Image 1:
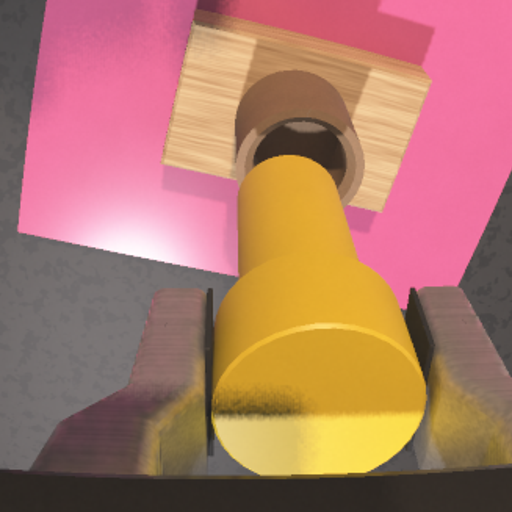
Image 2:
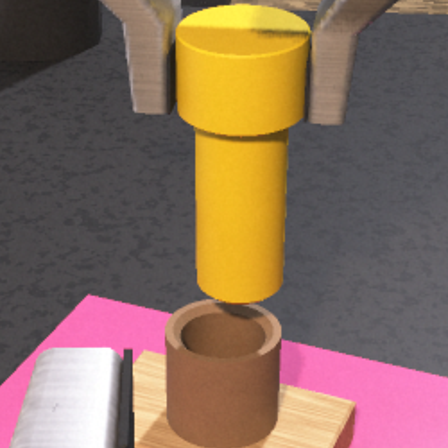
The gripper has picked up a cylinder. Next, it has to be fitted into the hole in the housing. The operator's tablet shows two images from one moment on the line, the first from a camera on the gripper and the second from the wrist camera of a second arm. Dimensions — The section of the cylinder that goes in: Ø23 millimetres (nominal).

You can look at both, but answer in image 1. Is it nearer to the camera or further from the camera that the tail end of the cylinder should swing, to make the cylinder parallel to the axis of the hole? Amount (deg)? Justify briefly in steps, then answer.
If it were straight, the cylinder would be seen about 29° from end-on
It's seen about 26° from end-on
Its tail end leans 29 - 26 = 3° nearer to the camera, so its tip points further from the camera
So: further, 3°
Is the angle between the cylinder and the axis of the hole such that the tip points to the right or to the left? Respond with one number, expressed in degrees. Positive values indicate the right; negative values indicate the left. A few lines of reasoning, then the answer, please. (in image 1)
Tip at (287, 198)
50 mm back along its center line: (307, 326)
If it were straight, that would be at (306, 338)
The difference has a component of 2.9 px to the right
At about 5.9 px/mm, that's 2.9 / 5.9 = 0.5 mm
Its tail end leans asin(0.5 / 50) = 1° that way, so its tip points to the left
So: -1
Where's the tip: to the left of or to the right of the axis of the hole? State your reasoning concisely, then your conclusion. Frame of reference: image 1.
Tip at (287, 198), hole at (300, 169)
Gap along the axis ≈ 14.7 mm
Pushed straight in, it lands at (283, 170)
Its miss has a component of 17.4 px to the left
Scale that way ≈ 4.07 px/mm
Offset = 17.4 / 4.07 = 4.3 mm
So: left
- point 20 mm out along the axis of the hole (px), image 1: (308, 208)
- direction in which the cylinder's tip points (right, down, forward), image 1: [-0.01, -0.49, 0.87]
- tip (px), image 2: (239, 284)
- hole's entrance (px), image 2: (223, 329)
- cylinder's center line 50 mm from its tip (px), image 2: (241, 114)
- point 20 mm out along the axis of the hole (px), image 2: (223, 266)
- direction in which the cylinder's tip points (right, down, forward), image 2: [0.02, 0.82, 0.57]
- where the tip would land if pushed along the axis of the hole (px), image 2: (238, 330)
